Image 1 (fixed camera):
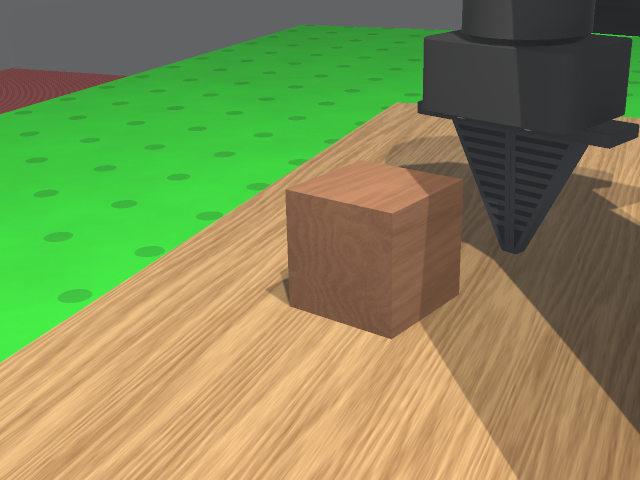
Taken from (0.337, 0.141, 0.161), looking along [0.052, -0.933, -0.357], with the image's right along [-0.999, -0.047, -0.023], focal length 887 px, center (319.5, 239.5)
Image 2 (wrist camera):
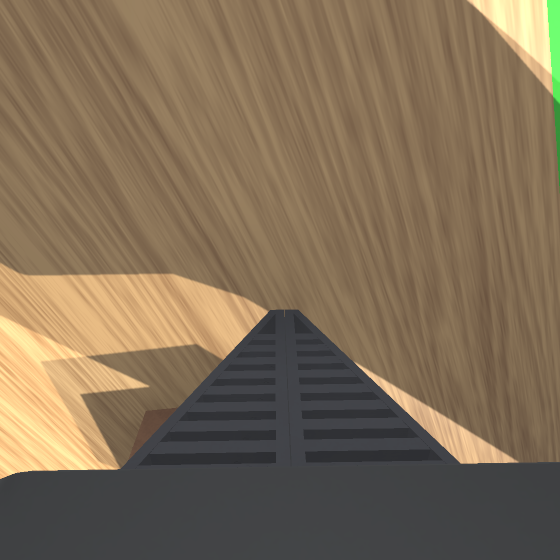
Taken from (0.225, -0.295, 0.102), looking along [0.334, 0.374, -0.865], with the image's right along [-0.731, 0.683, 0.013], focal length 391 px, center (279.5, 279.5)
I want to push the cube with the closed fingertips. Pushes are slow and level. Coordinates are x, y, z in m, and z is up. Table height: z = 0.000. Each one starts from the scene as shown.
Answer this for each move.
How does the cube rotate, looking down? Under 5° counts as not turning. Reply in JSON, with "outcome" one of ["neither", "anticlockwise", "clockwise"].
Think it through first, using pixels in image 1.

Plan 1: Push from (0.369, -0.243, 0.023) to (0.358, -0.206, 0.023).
Center of mass: (375, 243)
Path: (297, 221) to (317, 251)
Looking along the push, its line passes 0.024 m right of the center of mass.
Pushing on the right turns it counterclockwise.
Answer: {"outcome": "anticlockwise"}

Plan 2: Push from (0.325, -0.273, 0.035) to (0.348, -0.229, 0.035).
Center of mass: (375, 243)
Path: (391, 177) to (341, 206)
Looking along the push, its line passes 0.023 m right of the center of mass.
Pushing on the right turns it counterclockwise.
Answer: {"outcome": "anticlockwise"}
